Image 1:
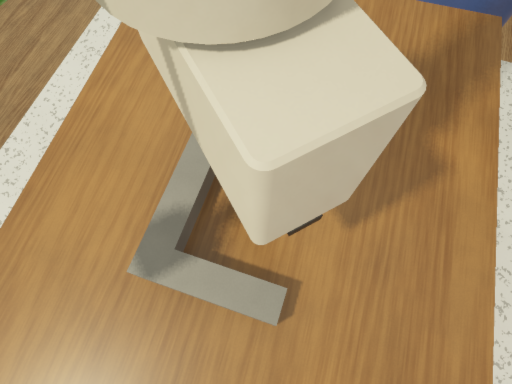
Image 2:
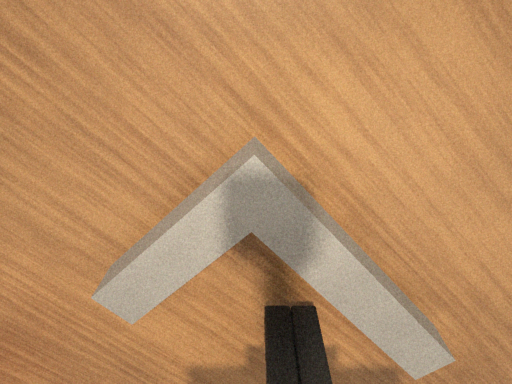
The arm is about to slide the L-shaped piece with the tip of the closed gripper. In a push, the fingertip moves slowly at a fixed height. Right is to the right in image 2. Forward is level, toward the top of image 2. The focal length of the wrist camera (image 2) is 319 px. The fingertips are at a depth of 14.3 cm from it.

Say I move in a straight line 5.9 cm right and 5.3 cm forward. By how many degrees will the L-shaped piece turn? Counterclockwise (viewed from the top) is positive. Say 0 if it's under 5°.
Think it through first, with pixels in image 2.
The push goes from [289, 313] to [454, 211].
In image 2, it goes mostly right.
The center of mass is at [287, 265]. Projected to the push's height, it's at [287, 260].
The push's line passes below the center of mass.
Pushing right, below the center of mass, turns it counterclockwise.
Answer: 45
